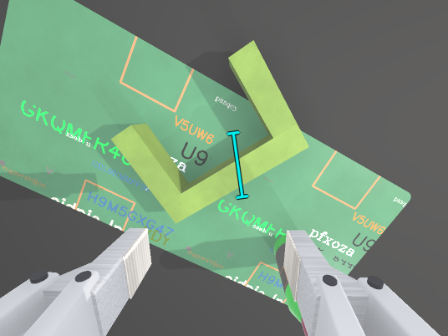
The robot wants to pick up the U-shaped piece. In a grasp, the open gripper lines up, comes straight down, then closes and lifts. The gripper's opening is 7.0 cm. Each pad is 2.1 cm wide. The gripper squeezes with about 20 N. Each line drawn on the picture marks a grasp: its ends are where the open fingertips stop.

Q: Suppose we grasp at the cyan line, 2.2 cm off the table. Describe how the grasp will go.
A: It's held firmly, and lifts cleanly.
